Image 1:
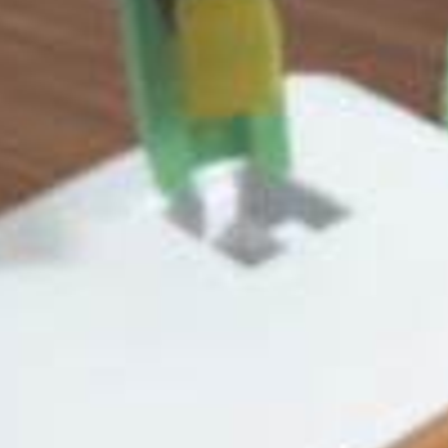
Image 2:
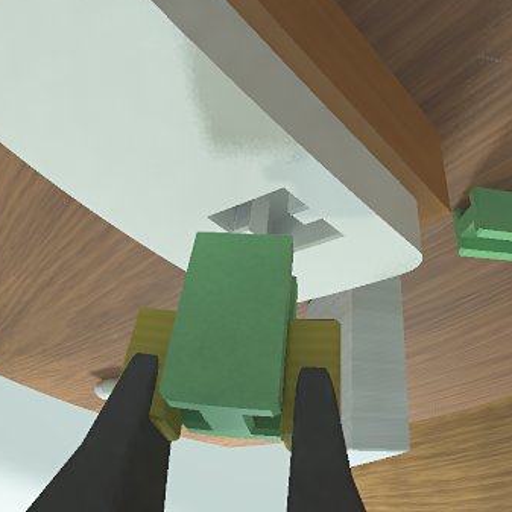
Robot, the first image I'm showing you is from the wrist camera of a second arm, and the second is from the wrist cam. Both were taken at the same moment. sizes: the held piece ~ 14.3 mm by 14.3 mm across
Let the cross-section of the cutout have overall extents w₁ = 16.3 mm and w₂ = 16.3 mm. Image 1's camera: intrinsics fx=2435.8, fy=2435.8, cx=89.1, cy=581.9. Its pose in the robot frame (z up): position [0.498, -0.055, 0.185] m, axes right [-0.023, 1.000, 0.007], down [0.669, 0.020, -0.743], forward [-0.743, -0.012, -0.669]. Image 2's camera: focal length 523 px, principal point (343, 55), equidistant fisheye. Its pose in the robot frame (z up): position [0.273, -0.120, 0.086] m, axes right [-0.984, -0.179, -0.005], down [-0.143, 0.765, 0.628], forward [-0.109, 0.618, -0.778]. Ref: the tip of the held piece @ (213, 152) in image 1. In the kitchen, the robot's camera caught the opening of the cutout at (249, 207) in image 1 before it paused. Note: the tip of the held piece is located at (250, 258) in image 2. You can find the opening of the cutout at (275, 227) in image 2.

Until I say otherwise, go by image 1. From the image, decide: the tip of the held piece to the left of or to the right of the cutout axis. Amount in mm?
4.2 mm left

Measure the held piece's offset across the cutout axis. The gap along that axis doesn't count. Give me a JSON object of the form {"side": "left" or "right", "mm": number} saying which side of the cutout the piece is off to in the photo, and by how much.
{"side": "left", "mm": 4.2}

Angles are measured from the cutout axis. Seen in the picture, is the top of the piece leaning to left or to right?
left

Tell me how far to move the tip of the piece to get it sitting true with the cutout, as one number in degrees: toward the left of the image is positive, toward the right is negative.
8°

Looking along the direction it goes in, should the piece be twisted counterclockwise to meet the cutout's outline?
Yes.

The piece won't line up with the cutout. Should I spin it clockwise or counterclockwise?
Spin it 34° counterclockwise.

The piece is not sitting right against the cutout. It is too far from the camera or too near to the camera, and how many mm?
Too near to the camera, by 3.9 mm.

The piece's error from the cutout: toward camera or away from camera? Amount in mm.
Toward camera, 3.9 mm.
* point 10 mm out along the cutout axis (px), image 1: (253, 128)
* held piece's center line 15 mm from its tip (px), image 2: (237, 341)
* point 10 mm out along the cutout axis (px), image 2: (271, 278)
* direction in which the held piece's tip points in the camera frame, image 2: [0.00, -0.51, 0.86]
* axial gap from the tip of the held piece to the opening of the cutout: 9.2 mm
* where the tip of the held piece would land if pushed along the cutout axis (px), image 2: (256, 211)
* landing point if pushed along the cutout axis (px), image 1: (209, 225)
